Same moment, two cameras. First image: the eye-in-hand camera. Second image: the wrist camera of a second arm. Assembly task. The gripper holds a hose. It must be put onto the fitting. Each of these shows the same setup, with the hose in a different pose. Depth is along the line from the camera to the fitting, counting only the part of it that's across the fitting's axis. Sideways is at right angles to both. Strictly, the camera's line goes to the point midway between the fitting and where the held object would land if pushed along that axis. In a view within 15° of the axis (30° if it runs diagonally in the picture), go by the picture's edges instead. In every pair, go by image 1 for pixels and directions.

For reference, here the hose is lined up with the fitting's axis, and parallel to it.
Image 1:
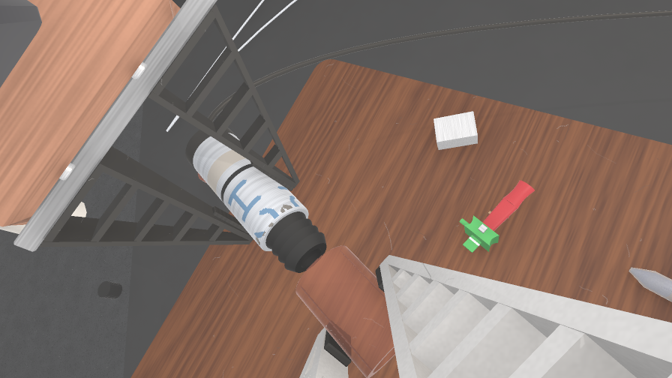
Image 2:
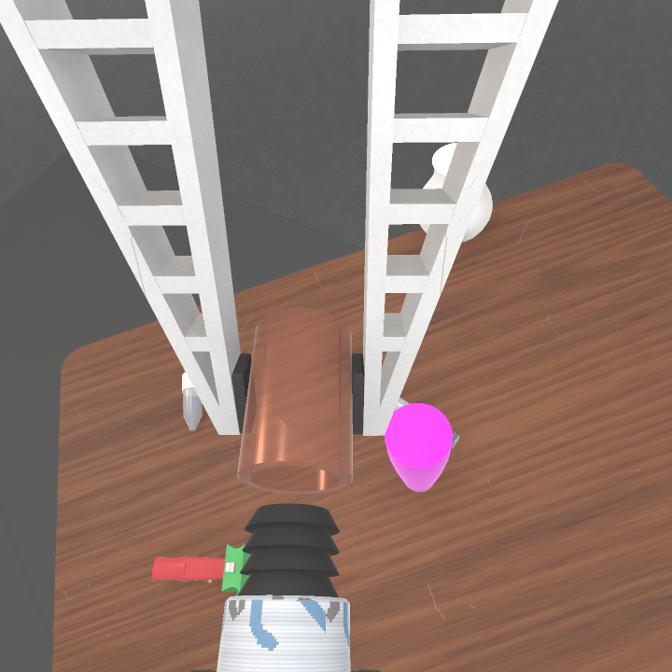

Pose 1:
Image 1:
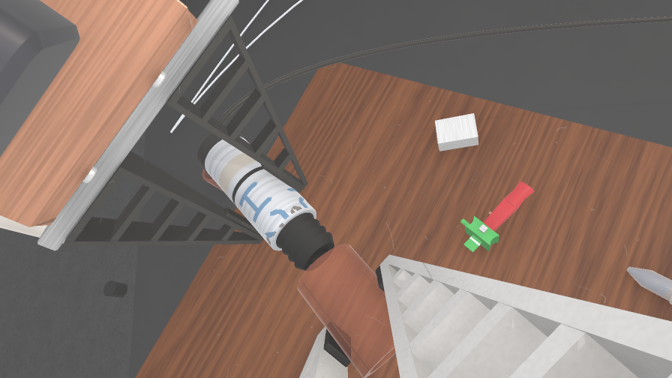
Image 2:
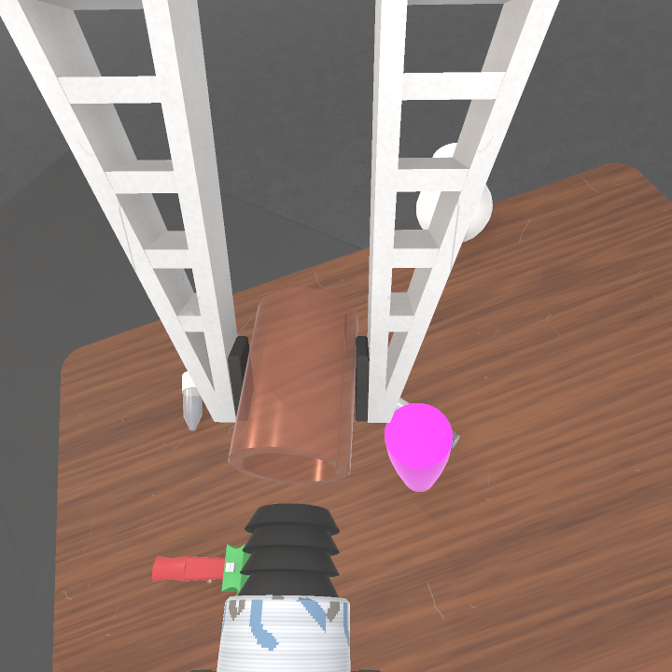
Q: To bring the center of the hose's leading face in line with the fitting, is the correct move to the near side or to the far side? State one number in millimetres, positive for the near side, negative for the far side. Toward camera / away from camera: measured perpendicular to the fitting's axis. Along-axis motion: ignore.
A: -6.1

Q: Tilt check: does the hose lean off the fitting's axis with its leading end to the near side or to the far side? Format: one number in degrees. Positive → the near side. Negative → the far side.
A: 1
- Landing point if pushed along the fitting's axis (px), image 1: [312, 254]
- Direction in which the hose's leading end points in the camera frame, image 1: [-0.61, -0.66, 0.44]

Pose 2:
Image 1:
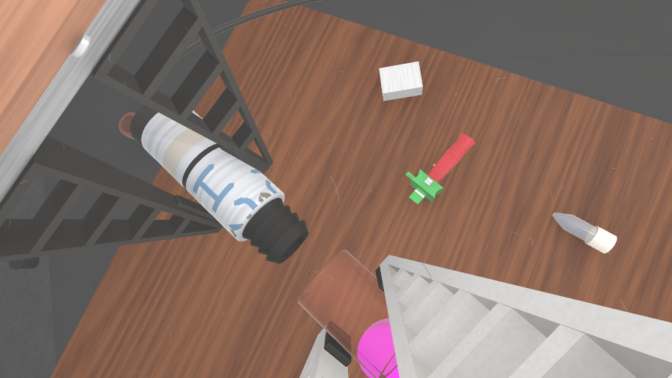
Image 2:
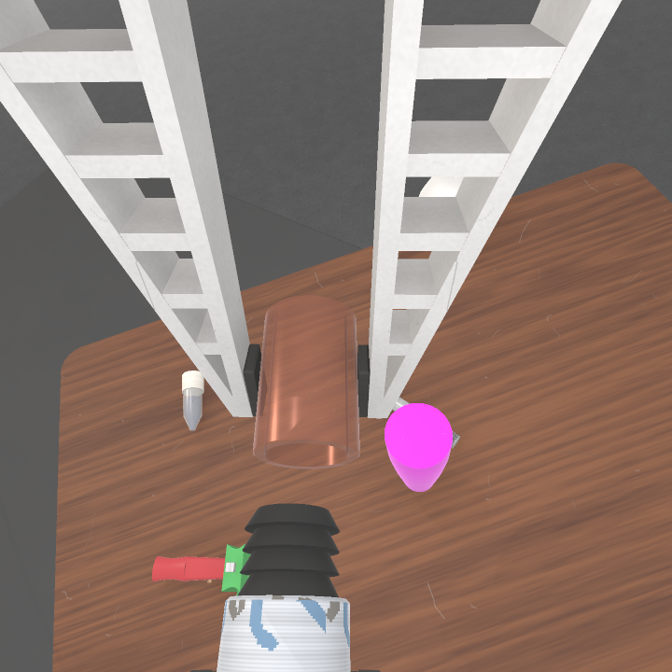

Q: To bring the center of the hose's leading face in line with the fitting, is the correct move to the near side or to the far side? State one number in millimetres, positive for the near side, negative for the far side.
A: 4.7

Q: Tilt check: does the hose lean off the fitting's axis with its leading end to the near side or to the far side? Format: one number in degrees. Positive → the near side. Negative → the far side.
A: -2
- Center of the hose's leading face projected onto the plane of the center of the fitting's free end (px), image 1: [295, 250]
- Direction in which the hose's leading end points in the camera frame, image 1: [-0.73, -0.63, 0.25]
